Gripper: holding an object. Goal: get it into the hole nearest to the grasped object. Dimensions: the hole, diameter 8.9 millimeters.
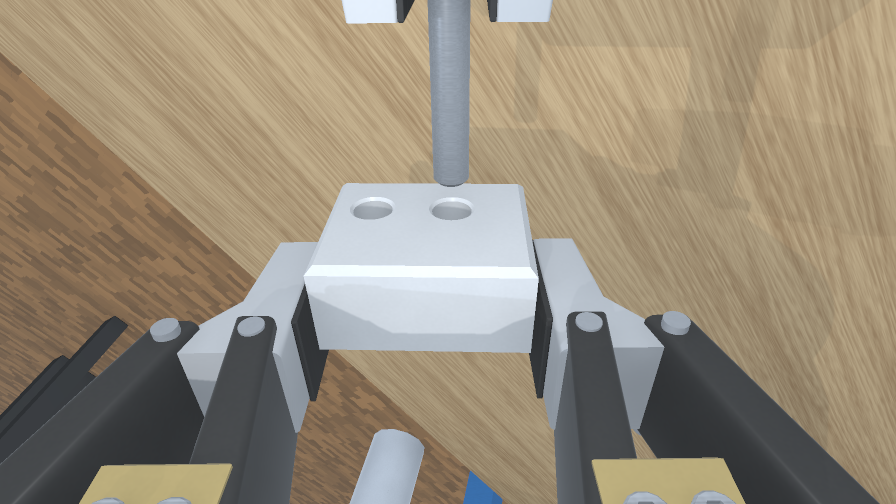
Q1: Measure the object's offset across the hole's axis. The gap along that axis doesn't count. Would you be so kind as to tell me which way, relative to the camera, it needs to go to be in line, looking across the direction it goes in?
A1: Toward the camera
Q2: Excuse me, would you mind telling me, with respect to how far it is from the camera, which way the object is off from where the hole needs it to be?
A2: Too far from the camera
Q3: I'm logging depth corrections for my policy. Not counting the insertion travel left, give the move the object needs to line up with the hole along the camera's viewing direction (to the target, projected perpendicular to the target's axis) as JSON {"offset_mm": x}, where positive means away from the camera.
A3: {"offset_mm": -4.4}
